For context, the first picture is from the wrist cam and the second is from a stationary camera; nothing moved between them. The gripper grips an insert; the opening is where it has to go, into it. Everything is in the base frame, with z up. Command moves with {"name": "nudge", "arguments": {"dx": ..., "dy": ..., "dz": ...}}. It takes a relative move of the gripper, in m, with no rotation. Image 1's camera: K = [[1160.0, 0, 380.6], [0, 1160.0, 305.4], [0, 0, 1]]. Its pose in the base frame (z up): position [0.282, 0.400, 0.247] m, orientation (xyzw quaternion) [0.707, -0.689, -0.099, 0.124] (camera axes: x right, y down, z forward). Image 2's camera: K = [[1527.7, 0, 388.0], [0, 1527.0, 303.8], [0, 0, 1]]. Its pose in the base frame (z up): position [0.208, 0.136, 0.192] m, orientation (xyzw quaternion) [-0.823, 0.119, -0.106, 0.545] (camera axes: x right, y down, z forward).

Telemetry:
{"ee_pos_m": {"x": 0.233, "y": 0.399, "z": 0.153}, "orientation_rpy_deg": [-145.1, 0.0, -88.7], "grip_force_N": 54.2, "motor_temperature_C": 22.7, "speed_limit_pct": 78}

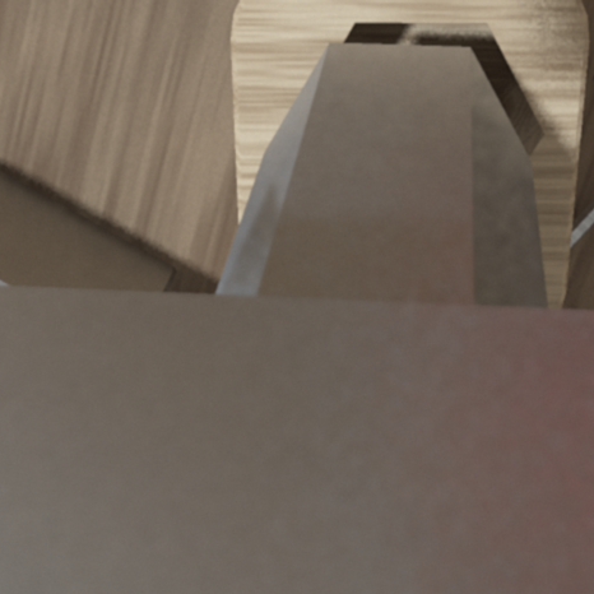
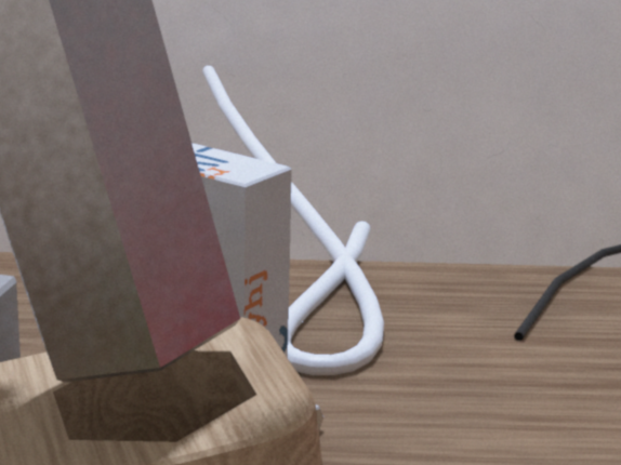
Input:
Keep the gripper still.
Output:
{"name": "nudge", "arguments": {"dx": 0.000, "dy": 0.000, "dz": 0.000}}
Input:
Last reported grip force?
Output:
54.2 N
